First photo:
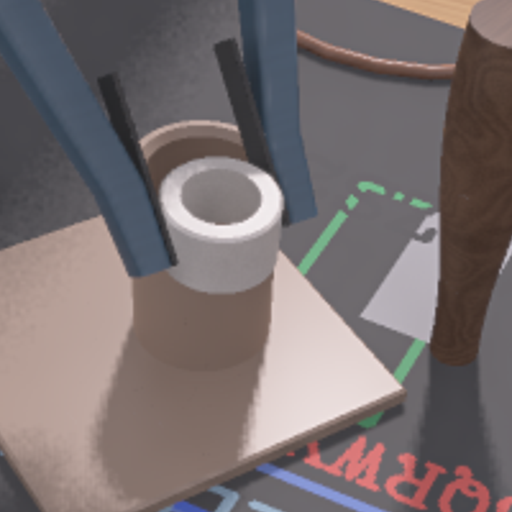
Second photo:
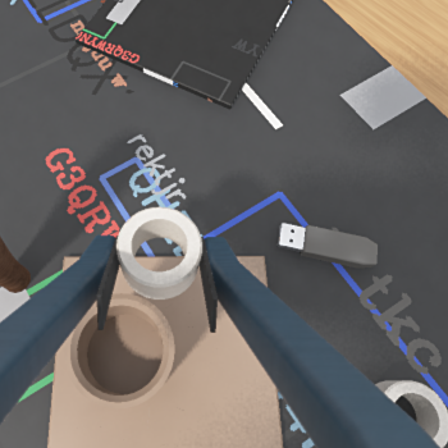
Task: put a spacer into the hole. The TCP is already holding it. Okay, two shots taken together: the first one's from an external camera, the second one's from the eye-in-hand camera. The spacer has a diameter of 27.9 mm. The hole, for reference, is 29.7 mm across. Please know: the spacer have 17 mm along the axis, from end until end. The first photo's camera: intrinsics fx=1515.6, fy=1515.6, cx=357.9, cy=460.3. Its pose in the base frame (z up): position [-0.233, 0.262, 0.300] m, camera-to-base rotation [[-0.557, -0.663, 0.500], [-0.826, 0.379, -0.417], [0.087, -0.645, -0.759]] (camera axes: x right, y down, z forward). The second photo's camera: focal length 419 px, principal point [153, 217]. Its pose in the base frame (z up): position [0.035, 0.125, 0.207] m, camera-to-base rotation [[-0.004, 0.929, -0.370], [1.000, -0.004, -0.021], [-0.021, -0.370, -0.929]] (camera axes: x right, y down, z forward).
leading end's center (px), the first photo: [218, 250]
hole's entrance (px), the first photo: [204, 167]
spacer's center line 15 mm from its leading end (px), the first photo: [220, 202]
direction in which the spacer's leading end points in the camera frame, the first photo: [-0.11, 0.61, 0.78]
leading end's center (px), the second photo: [159, 261]
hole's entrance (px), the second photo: [119, 348]
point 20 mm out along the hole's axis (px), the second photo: [112, 342]
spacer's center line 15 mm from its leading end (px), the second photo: [159, 246]
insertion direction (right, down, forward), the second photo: [0.02, 0.37, 0.93]
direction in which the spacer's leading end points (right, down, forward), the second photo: [0.02, 0.42, 0.91]
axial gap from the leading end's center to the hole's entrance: 2.3 mm
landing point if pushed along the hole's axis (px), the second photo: [159, 262]
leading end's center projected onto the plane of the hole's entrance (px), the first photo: [218, 257]
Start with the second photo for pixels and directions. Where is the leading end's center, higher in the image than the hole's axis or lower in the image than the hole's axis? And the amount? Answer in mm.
higher, 29.8 mm
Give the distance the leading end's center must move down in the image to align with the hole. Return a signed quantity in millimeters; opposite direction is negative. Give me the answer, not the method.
+29.8
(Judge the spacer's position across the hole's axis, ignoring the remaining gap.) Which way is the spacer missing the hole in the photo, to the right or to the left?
It's missing it to the right.
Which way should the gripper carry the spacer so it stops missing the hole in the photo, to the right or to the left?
It should carry it to the left.
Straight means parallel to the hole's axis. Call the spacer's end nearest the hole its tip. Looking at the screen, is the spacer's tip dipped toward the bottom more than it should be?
Yes
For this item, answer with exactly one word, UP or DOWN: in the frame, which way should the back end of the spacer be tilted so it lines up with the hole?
DOWN
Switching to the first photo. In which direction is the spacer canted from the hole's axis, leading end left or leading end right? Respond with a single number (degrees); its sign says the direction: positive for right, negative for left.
-1
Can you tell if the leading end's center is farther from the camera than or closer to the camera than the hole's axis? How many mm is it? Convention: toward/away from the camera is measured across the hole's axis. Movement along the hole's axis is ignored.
closer, 32.6 mm
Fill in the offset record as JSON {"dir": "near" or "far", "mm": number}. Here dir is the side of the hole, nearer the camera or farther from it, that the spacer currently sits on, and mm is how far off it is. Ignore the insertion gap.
{"dir": "near", "mm": 32.6}
